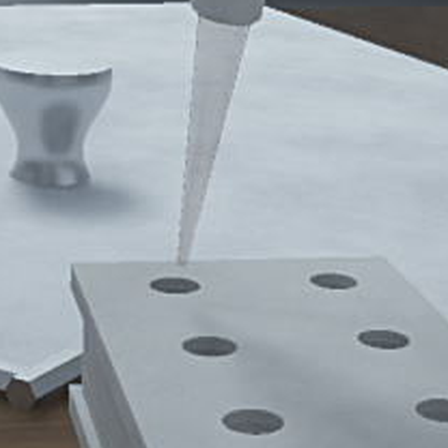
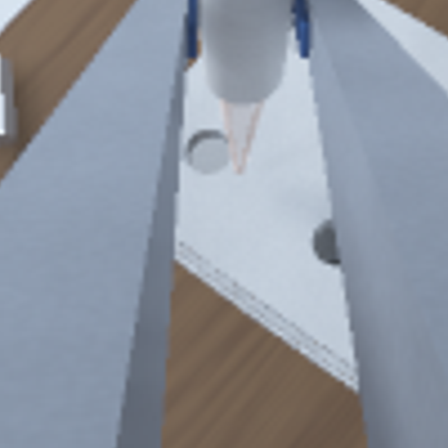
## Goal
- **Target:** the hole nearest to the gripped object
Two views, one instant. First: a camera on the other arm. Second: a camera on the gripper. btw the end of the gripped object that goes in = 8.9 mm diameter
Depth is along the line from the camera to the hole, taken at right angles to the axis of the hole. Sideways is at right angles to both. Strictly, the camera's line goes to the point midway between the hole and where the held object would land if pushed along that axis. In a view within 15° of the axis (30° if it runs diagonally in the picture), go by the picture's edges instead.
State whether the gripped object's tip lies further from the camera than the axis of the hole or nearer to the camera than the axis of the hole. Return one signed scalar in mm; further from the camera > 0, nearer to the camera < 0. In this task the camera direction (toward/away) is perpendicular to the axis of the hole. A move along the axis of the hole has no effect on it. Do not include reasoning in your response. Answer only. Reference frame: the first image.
-10
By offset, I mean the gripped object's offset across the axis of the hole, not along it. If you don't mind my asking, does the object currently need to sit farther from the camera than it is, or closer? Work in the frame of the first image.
farther
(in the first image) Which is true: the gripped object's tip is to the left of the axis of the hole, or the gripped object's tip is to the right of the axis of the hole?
right
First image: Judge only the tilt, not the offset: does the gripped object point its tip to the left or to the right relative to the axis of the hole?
left
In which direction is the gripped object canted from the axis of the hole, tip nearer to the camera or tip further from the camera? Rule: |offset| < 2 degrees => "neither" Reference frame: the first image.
further
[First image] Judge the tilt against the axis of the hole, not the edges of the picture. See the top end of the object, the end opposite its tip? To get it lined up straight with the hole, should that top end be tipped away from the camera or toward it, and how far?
Away from the camera, 6 degrees.
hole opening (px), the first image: [174, 285]
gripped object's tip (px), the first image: [181, 264]
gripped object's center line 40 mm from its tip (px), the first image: [218, 53]
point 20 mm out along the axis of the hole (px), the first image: [178, 183]
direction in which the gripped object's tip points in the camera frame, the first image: [-0.22, 0.89, 0.41]
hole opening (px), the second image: [208, 151]
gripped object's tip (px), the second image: [239, 171]
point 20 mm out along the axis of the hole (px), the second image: [189, 114]
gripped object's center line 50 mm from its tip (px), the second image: [243, 59]
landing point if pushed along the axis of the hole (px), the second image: [244, 183]
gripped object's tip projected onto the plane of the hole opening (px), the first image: [179, 303]
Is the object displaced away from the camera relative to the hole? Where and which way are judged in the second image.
No
